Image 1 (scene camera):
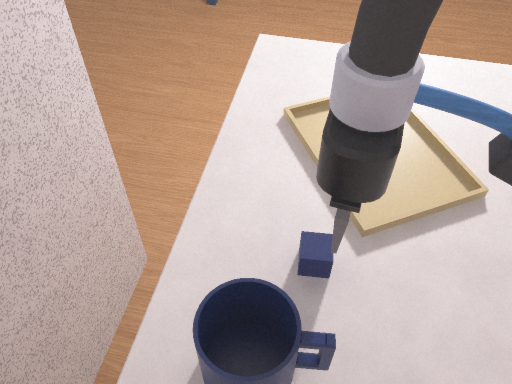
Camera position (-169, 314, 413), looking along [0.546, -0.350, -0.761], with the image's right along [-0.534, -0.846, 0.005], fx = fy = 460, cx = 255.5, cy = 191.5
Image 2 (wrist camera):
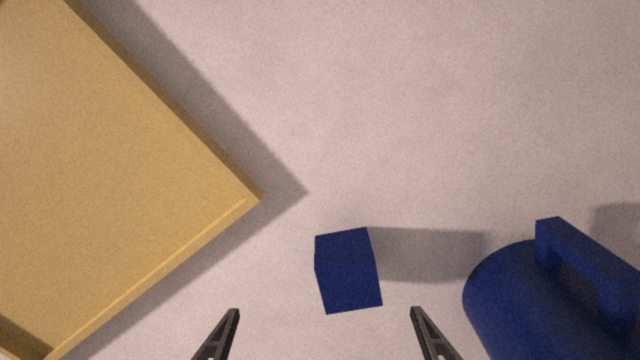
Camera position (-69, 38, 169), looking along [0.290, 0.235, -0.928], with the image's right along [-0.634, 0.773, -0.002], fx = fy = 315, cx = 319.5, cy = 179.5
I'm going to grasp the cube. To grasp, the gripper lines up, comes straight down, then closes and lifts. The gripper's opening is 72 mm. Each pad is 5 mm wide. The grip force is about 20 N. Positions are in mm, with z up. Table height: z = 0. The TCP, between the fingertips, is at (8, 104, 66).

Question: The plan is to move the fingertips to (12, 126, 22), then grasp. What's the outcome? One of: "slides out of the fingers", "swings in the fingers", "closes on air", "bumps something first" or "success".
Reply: success
